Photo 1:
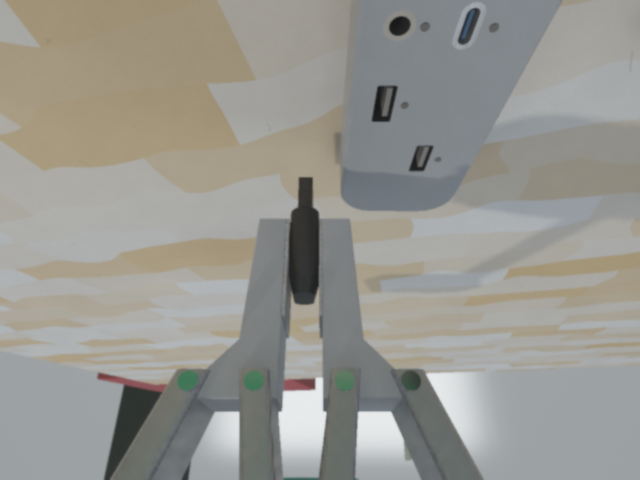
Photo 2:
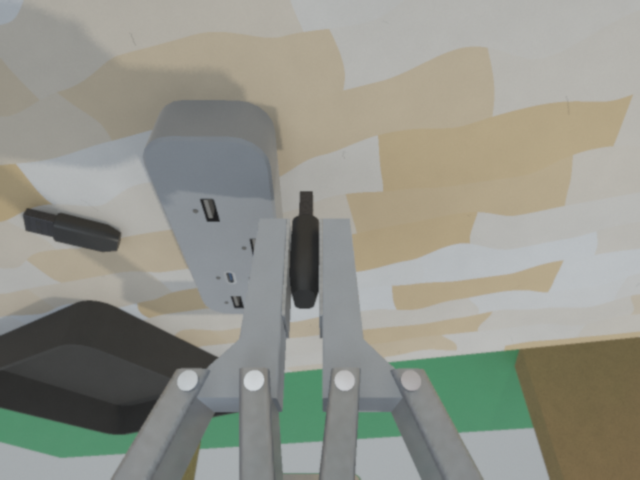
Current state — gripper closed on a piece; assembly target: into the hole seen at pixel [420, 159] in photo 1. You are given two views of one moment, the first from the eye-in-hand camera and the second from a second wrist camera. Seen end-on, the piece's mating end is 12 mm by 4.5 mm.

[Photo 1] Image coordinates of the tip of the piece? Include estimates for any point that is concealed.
[306, 187]

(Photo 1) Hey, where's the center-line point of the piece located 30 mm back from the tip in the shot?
[304, 271]

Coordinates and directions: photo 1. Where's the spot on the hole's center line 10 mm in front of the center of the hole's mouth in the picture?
[424, 185]

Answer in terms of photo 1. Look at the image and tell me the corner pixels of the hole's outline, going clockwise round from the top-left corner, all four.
[416, 145], [434, 145], [424, 171], [408, 171]

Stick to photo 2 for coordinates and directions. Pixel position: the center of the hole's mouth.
[210, 210]

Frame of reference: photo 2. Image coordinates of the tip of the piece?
[306, 203]

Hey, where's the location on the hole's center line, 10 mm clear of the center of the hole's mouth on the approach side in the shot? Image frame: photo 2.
[205, 231]

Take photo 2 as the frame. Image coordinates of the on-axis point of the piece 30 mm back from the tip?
[304, 275]

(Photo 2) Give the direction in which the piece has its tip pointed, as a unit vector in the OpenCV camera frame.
[0.00, -0.78, 0.62]

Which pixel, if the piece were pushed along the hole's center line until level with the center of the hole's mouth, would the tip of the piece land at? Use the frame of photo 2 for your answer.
[307, 193]

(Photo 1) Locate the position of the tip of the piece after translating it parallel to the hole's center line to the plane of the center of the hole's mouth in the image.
[306, 175]

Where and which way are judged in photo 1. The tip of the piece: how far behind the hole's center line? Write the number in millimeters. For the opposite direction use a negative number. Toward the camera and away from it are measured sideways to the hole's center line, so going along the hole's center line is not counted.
+4.4

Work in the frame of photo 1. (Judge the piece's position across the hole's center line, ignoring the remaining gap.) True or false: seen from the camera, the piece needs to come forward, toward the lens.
True

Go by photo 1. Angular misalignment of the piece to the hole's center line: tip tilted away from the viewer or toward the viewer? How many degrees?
0°
